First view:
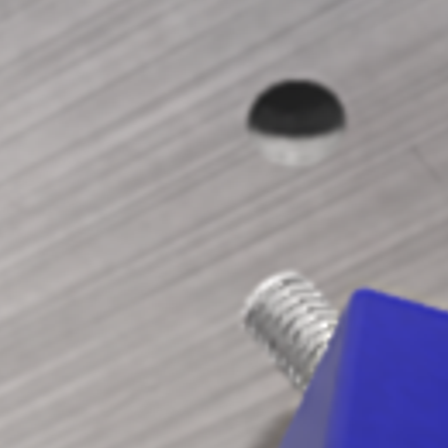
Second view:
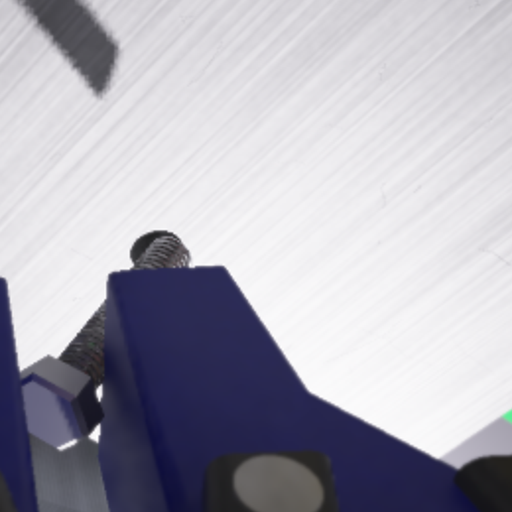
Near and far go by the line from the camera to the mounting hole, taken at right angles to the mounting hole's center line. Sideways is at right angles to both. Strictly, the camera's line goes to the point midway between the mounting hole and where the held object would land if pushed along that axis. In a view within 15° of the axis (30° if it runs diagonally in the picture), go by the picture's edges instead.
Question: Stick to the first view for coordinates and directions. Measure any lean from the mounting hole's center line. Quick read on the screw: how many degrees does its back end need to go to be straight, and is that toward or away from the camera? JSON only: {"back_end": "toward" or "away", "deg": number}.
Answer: {"back_end": "toward", "deg": 15}
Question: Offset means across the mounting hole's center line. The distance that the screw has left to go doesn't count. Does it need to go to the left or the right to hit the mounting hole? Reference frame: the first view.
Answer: right
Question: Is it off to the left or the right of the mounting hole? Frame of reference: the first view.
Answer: left
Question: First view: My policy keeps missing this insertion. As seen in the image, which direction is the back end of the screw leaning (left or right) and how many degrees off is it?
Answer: Right, 32 degrees
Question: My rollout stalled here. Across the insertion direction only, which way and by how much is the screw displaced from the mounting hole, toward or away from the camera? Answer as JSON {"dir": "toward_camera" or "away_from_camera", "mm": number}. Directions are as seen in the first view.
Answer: {"dir": "away_from_camera", "mm": 5.5}
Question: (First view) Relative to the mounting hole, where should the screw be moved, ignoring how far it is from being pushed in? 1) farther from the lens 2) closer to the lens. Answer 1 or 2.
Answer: 2
